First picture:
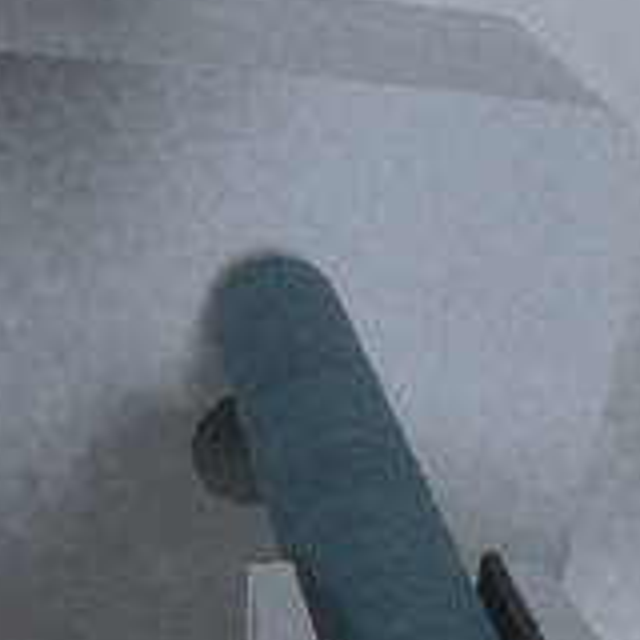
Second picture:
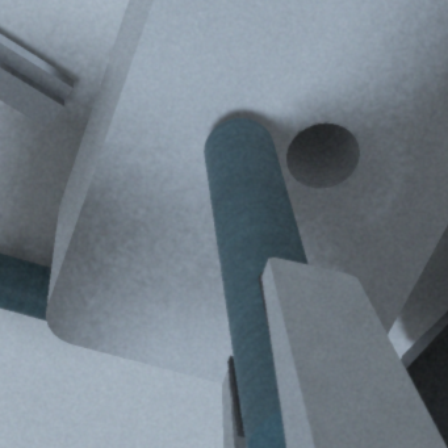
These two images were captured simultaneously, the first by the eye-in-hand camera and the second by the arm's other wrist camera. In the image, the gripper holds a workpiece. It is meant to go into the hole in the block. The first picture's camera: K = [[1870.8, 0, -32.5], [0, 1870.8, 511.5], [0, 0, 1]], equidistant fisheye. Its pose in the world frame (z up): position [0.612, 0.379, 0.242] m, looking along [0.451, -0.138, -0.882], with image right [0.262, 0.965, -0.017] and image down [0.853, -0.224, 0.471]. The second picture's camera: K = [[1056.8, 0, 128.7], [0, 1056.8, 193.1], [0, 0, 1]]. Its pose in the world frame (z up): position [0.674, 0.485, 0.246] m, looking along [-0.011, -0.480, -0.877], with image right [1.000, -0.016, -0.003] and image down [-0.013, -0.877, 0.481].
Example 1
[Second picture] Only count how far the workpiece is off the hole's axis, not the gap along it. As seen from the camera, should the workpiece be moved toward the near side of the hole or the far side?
far
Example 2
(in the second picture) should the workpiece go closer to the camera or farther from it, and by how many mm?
farther from the camera, 10.2 mm
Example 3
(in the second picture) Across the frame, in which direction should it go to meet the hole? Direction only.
right
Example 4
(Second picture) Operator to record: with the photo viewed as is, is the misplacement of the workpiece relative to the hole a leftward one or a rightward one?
Leftward
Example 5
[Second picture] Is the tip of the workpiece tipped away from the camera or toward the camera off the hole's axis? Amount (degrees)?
Away, 1 degree
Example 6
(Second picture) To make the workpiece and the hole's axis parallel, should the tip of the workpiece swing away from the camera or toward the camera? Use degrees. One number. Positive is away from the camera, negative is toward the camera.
-1
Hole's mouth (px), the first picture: (258, 451)
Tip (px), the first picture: (276, 317)
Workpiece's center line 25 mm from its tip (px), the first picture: (314, 414)
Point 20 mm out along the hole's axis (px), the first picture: (280, 533)
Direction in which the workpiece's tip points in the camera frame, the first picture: [0.00, -0.47, 0.88]
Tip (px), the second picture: (239, 150)
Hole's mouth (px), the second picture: (323, 158)
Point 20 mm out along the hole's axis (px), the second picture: (339, 204)
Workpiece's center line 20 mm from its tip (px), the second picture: (248, 196)
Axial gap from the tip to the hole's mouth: 6.0 mm
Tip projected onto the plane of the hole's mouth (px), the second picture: (236, 137)
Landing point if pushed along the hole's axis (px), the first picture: (269, 298)
